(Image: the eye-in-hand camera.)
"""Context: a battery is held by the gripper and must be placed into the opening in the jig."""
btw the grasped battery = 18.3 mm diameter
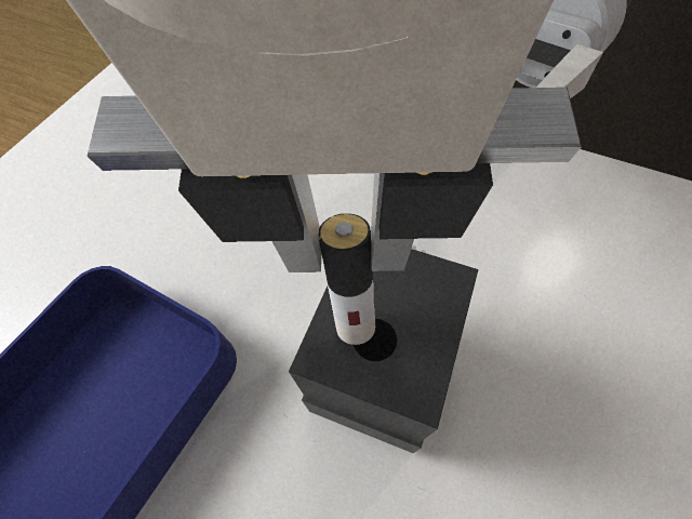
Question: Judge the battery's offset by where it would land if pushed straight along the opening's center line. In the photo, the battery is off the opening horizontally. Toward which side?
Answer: The left side

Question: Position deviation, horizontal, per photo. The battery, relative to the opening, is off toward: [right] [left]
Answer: Left

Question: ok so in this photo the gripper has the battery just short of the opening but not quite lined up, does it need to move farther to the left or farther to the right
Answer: farther to the right

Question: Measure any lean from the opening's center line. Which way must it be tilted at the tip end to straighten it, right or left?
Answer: left

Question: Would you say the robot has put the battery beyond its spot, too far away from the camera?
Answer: Yes

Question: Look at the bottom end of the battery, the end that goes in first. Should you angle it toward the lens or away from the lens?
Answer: away

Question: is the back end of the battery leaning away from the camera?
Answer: yes

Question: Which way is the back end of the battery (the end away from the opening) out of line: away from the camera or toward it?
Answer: Away from the camera
